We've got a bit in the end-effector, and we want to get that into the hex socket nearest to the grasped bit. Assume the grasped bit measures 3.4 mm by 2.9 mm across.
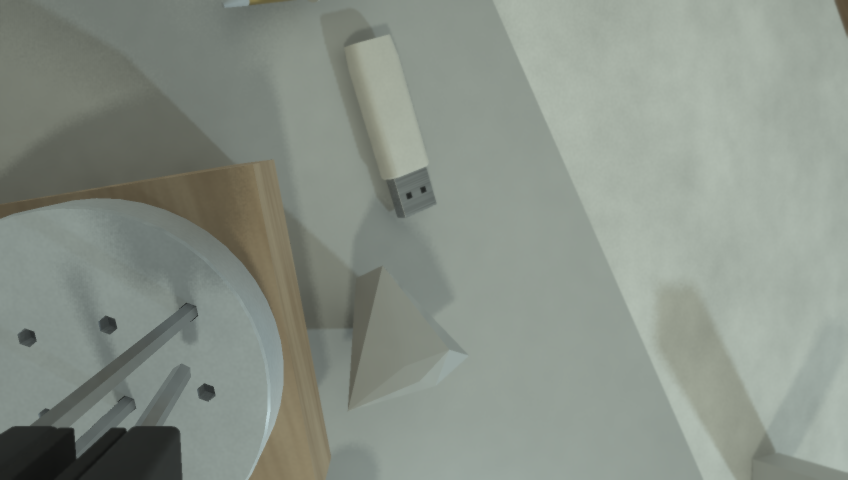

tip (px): (182, 372)
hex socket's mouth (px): (206, 392)
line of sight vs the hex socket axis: 26°
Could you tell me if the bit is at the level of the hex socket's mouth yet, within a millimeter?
no
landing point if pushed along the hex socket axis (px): (196, 356)
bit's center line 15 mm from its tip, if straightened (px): (151, 405)
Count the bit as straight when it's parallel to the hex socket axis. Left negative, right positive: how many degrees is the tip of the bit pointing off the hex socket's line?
-7°
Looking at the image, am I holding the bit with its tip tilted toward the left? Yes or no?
Yes
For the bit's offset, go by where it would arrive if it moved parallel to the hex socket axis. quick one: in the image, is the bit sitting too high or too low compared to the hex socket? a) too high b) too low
a
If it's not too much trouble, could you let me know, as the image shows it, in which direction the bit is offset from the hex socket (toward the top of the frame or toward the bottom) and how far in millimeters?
Toward the top of the frame, 7.0 mm
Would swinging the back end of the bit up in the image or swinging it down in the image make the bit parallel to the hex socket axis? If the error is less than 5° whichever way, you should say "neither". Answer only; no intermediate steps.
neither
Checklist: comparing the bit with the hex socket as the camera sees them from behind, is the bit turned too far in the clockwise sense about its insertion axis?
Yes
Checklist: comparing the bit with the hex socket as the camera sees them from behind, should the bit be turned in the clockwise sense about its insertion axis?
No
